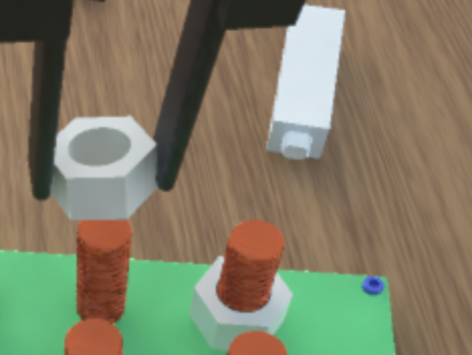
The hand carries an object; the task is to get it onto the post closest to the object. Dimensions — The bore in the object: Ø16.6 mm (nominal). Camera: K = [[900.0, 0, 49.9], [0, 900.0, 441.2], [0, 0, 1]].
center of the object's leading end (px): [102, 189]
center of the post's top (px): [104, 229]
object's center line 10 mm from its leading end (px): [100, 158]
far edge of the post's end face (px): [105, 210]
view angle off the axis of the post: 42.5°
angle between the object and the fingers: 21.8°
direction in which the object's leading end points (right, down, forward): [0.11, 0.60, 0.79]
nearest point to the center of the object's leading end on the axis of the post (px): [106, 193]
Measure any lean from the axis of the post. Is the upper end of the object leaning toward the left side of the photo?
Yes
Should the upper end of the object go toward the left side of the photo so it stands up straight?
No
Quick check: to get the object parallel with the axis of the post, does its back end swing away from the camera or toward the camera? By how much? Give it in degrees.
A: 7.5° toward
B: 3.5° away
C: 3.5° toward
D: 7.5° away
A
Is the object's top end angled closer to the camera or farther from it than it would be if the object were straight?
It's angled farther from the camera.
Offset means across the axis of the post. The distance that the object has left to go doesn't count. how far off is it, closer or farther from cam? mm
farther, 1 mm
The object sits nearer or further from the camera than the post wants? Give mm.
Further, 1 mm.
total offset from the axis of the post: 2 mm
